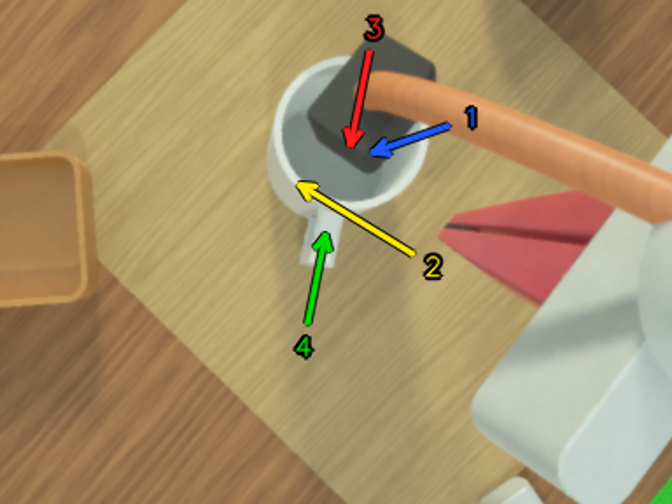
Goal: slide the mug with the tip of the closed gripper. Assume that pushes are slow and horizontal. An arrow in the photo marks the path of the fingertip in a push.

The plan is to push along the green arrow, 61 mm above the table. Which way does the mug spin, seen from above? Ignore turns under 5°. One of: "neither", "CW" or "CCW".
neither
